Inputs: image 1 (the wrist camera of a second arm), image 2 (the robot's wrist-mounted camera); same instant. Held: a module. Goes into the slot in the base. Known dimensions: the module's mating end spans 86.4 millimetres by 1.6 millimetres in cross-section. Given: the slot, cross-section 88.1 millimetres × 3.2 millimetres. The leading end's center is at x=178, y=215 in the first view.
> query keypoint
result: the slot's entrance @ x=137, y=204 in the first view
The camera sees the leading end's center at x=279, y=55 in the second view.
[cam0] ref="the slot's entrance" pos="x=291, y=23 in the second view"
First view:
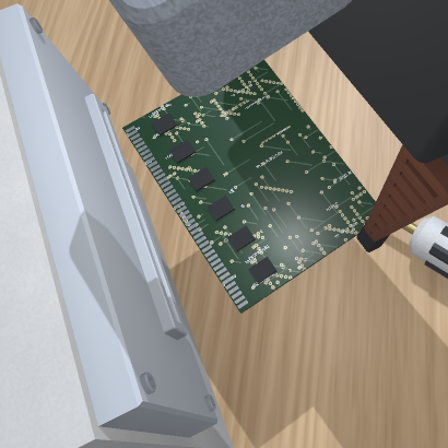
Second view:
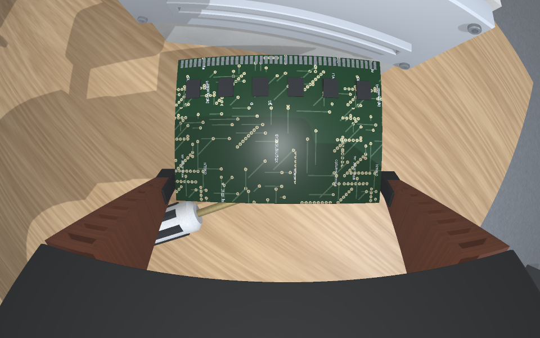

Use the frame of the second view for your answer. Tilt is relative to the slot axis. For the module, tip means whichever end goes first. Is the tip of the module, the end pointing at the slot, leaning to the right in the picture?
No
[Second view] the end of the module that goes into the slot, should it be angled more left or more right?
right
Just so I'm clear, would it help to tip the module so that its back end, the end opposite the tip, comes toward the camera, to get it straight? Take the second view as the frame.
Yes
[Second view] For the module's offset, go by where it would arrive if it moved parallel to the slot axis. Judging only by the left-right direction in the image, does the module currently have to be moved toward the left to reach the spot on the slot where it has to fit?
No
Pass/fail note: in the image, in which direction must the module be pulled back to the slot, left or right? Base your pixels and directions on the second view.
Right
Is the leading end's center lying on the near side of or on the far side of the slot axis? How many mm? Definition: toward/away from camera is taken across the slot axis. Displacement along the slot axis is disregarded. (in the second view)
Far side, 14 mm
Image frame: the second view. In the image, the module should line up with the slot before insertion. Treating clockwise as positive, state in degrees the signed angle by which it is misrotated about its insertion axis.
-5.0°
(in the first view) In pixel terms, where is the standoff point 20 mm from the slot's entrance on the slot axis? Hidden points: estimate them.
x=192, y=179
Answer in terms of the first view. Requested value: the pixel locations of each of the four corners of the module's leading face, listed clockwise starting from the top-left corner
x=124, y=131, x=126, y=133, x=238, y=308, x=237, y=308
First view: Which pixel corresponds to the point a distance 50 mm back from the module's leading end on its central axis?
x=295, y=143
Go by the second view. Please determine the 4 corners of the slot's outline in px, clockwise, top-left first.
x=178, y=7, x=398, y=51, x=394, y=54, x=180, y=12
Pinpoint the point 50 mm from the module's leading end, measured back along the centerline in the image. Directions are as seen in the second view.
x=278, y=177
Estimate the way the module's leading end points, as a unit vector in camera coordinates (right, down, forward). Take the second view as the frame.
[0.01, -1.00, -0.08]
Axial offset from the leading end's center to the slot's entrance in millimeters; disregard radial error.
9 mm
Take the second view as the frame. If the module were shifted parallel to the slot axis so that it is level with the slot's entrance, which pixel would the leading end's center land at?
x=282, y=37
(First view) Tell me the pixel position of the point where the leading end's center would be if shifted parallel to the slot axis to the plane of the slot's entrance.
x=155, y=225
